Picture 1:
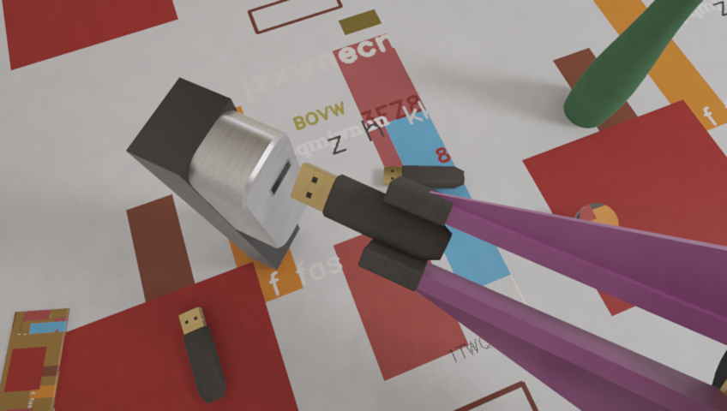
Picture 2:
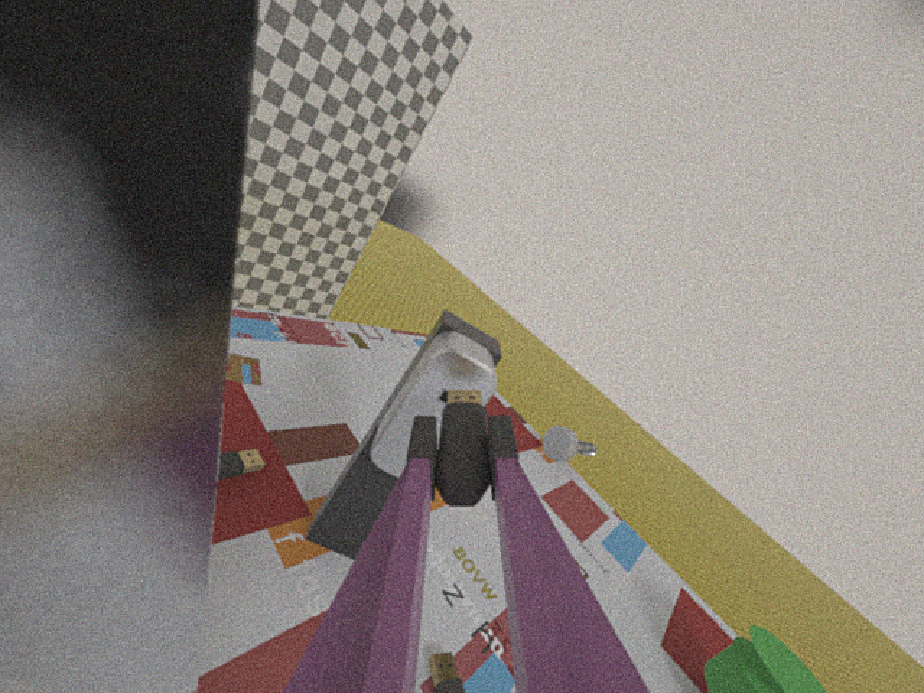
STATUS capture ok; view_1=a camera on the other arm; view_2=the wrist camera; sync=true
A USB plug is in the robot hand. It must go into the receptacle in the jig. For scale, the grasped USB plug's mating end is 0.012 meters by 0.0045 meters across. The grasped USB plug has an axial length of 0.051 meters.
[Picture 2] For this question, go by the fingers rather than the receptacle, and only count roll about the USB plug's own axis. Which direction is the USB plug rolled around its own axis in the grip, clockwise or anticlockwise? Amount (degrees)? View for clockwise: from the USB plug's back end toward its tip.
0°

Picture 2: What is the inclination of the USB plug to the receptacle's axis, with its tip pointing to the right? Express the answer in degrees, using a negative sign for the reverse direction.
1

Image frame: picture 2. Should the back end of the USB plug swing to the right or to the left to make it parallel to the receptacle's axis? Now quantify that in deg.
Right, 1°

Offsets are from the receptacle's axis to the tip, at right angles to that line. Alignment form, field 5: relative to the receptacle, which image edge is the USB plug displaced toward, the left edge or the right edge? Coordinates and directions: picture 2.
Right edge

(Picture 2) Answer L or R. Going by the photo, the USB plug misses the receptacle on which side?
R

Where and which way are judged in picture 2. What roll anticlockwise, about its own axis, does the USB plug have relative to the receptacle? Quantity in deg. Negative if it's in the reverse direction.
33

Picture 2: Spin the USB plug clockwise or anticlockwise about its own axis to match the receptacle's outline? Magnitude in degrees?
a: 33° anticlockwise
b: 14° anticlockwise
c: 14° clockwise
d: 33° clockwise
d

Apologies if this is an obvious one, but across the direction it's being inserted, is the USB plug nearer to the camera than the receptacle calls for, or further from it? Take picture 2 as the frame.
nearer

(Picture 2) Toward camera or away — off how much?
7.8 mm toward the camera.
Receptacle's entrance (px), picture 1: (281, 177)
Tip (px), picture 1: (298, 179)
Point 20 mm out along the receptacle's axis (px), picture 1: (332, 200)
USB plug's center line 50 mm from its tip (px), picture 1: (442, 245)
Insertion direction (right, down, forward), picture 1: [-0.90, -0.39, 0.16]
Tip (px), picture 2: (465, 395)
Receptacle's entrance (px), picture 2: (455, 401)
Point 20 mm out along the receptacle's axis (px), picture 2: (454, 430)
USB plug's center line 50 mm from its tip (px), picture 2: (461, 494)
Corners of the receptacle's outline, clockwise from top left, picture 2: (444, 389), (471, 404), (465, 413), (438, 399)
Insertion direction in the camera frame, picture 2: [0.00, -0.39, 0.92]
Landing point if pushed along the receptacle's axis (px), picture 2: (464, 384)
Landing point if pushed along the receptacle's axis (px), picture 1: (274, 168)

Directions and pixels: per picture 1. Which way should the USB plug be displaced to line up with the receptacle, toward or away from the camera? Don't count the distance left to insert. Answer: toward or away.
away

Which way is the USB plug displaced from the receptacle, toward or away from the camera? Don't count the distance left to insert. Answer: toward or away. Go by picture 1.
toward
